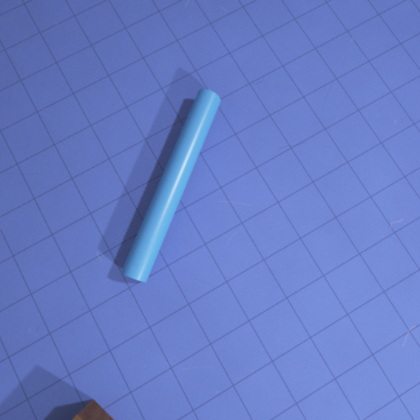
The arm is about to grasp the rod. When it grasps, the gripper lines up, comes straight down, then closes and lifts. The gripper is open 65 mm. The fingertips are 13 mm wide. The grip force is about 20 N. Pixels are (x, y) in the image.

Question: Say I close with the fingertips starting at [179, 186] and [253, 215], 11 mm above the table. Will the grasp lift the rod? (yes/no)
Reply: no
